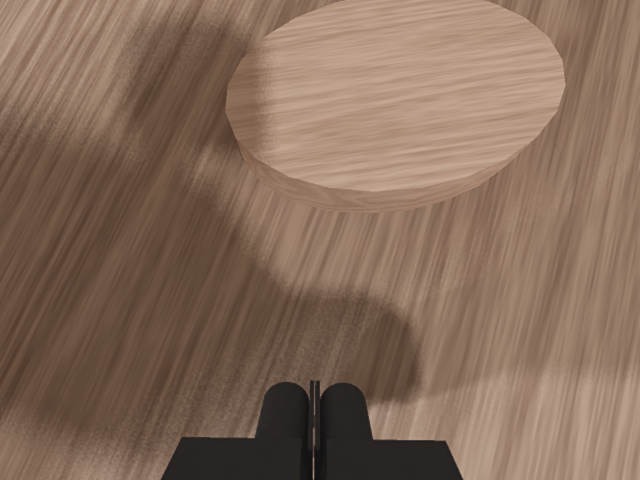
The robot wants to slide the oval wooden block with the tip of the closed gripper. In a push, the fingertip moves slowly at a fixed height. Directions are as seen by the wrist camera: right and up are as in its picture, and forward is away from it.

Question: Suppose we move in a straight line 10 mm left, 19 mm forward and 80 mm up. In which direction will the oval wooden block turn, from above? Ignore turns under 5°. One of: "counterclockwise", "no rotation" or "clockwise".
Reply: clockwise
